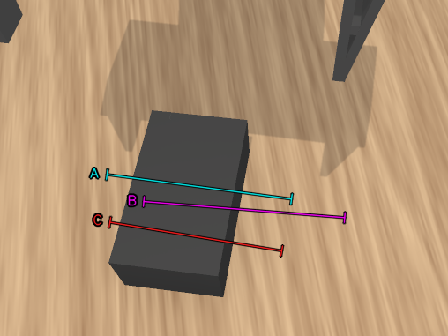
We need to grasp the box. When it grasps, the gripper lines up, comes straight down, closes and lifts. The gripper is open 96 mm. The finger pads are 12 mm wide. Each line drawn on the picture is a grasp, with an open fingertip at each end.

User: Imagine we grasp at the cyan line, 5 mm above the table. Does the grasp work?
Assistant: Yes.
